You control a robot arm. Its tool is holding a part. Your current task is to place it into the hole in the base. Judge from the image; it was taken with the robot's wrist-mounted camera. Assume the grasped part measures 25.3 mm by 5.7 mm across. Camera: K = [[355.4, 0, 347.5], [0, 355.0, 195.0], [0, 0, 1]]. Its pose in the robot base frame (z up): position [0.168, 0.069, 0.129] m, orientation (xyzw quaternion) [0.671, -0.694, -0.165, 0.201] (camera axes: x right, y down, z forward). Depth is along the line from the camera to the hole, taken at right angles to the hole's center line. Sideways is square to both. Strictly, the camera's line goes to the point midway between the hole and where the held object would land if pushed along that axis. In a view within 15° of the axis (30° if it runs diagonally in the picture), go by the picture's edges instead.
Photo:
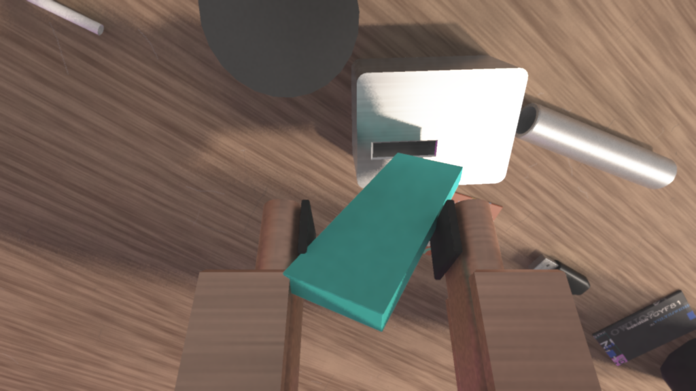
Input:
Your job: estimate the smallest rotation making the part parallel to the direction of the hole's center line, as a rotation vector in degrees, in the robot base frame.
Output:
[31, 1, 0]
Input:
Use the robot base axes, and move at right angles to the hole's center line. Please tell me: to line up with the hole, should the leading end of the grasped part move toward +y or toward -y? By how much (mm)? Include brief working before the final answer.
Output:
Move to the right ≈ -5.2 mm, along [0.50, -0.87, 0.00]
Move further from the camera ≈ -4.6 mm, along [-0.87, -0.50, 0.00]
y: -5.2 × -0.87 + -4.6 × -0.5 = 6.8 mm
Final answer: 6.8 mm +y
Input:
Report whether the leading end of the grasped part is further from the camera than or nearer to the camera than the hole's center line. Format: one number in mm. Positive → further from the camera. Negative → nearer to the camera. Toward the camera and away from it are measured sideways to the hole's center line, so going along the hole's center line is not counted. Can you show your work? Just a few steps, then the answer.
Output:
Leading end at [428, 165], hole at [404, 149]
Gap along the axis ≈ 13.2 mm
Pushed straight in, it lands at [420, 152]
Its miss has a component of 10.0 px further from the camera
Scale that way ≈ 2.18 px/mm
Offset = 10.0 / 2.18 = 4.6 mm
Final answer: 4.6
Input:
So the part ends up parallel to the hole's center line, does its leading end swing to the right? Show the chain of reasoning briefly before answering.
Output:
Leading end at [428, 165]
50 mm back along its center line: [375, 239]
If it were straight, that would be at [477, 248]
The difference has a component of 85.7 px to the left
At about 3.77 px/mm, that's 85.7 / 3.77 = 22.7 mm
Its back end leans asin(22.7 / 50) = 27° that way, so its leading end points to the right
Final answer: no
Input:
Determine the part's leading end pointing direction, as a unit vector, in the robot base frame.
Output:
[0.02, -0.51, -0.86]
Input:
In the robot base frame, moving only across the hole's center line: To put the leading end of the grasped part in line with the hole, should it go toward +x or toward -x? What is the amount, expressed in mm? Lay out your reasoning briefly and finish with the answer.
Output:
Move to the right ≈ -5.2 mm, along [0.50, -0.87, 0.00]
Move further from the camera ≈ -4.6 mm, along [-0.87, -0.50, 0.00]
x: -5.2 × 0.5 + -4.6 × -0.87 = 1.4 mm
Final answer: 1.4 mm +x
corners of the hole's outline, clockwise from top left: [373, 143], [436, 141], [434, 155], [372, 158]
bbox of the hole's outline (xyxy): [372, 141, 436, 158]
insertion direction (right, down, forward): [-0.06, -0.50, 0.86]
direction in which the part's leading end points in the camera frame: [0.46, -0.47, 0.75]
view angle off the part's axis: 29°
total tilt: 31°
